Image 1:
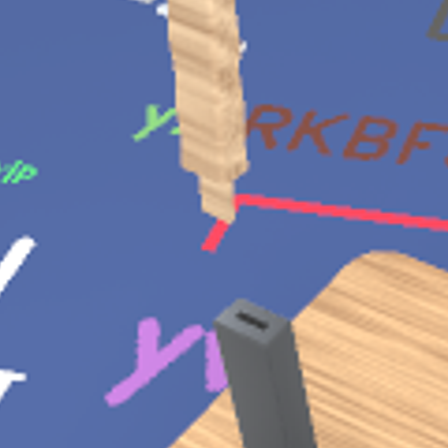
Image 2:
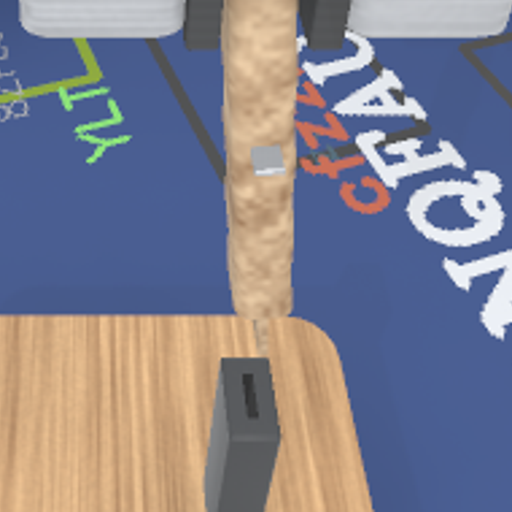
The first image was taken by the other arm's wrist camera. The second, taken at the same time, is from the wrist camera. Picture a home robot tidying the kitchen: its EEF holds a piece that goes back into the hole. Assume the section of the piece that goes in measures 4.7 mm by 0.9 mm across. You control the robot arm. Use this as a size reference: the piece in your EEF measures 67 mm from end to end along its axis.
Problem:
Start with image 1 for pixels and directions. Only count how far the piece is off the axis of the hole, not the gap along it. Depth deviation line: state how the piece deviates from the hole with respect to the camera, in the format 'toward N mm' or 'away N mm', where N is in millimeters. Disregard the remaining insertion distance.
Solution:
away 2.9 mm
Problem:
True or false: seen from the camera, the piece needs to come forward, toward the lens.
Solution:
True
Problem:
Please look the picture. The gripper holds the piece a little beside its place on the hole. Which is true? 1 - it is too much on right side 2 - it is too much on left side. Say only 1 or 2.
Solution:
2
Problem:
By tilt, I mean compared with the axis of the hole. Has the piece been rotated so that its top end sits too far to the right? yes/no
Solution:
yes
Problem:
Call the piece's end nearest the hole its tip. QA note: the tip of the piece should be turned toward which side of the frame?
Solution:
Right
